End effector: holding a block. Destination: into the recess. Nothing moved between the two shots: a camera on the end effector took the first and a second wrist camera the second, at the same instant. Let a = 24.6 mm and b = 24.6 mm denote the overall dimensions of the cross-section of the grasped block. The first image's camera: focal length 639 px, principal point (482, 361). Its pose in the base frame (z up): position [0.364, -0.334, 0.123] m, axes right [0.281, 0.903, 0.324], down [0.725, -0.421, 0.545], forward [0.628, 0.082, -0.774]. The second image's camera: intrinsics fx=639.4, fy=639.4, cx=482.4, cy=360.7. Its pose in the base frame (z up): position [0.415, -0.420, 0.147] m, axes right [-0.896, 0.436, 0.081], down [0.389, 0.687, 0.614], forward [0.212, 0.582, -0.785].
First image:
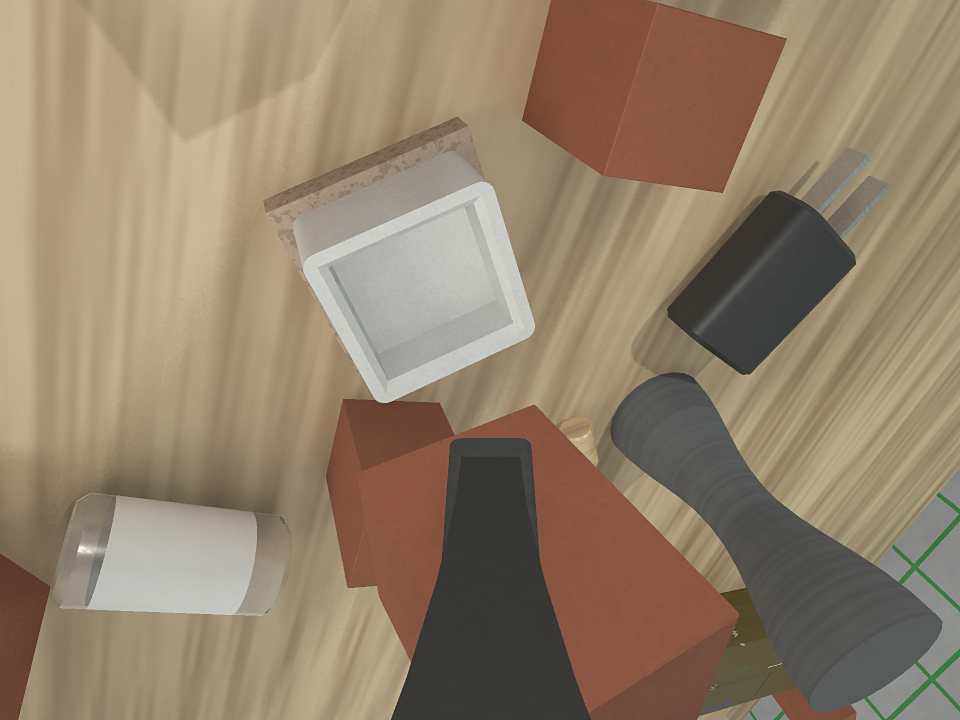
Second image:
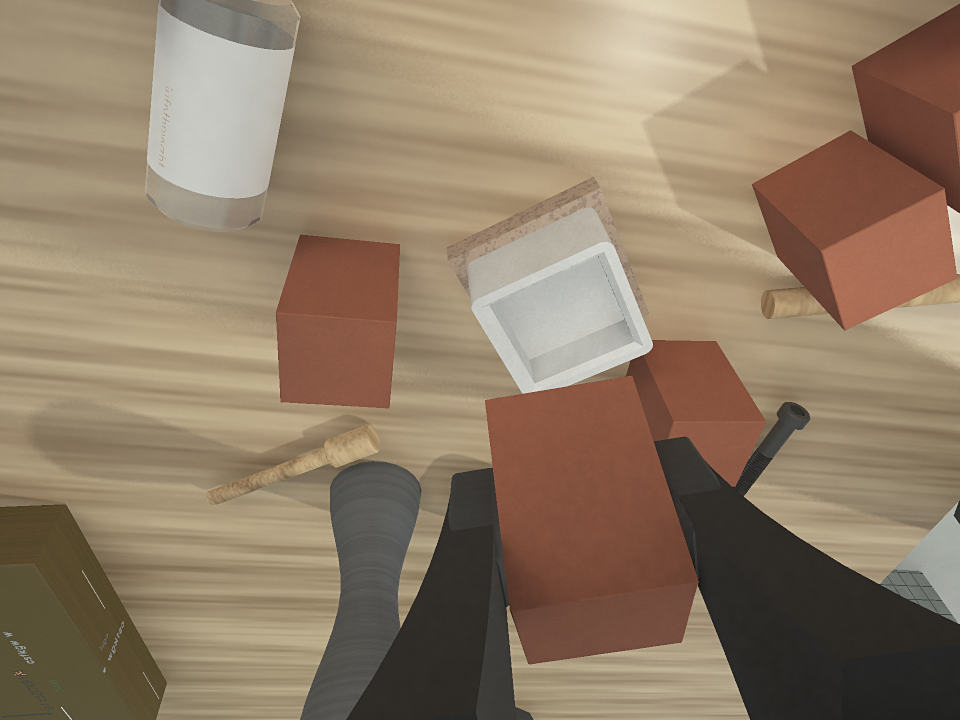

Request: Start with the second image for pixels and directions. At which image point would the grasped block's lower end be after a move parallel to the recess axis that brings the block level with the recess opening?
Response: (530, 305)
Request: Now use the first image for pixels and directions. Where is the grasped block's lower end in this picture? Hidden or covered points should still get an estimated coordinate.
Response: (453, 502)
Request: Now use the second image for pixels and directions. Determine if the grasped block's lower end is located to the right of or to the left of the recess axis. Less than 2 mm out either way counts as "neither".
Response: Left
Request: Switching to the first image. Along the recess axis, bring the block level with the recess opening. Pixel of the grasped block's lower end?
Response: (390, 344)
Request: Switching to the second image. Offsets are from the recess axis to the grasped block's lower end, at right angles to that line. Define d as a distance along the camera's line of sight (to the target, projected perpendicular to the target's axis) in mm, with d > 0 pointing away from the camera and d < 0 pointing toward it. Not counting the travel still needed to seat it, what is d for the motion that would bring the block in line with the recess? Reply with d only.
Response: 9.1
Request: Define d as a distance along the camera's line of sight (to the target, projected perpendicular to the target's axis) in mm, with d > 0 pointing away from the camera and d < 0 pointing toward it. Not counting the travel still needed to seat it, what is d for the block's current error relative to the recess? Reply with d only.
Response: -9.1
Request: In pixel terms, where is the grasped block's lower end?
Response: (562, 428)
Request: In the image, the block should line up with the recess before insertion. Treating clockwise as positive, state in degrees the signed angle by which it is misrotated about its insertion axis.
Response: +16°
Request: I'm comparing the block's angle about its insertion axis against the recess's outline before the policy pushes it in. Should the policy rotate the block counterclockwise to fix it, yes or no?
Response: Yes.
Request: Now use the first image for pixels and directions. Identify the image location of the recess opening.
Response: (430, 301)
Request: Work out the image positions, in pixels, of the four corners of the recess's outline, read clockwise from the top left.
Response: (329, 271), (476, 205), (515, 326), (389, 385)
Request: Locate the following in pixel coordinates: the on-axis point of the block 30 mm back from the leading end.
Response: (588, 697)
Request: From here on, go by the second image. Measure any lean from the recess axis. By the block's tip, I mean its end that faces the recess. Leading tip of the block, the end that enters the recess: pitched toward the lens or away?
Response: Toward the lens
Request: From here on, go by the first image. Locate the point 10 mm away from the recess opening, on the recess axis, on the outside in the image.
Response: (445, 329)
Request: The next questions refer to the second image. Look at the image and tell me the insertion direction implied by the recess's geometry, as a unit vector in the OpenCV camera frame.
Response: [-0.08, -0.61, 0.79]
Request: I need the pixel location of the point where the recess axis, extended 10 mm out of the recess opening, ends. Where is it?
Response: (573, 353)
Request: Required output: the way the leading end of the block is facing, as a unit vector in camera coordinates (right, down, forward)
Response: [-0.09, -0.75, 0.66]
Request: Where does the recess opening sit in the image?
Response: (565, 327)
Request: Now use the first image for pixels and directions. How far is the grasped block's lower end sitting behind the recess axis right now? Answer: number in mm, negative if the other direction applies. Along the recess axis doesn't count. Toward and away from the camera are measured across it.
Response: 4.8
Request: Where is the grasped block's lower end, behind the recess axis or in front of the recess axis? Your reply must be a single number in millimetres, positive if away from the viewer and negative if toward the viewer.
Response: 4.8
